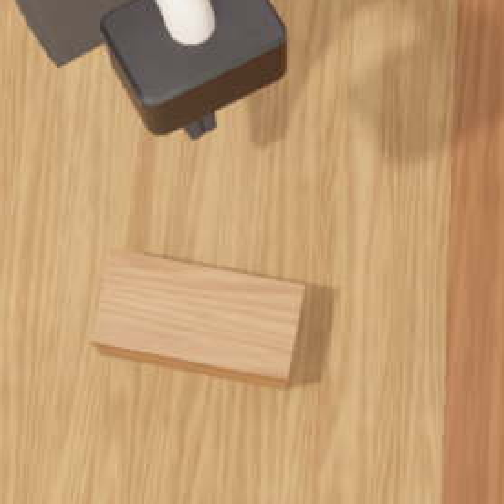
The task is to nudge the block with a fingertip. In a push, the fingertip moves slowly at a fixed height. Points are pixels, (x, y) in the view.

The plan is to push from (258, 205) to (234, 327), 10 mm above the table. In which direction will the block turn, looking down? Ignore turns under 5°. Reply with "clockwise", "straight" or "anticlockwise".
clockwise

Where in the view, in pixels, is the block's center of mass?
(199, 321)

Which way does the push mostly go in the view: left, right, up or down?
down
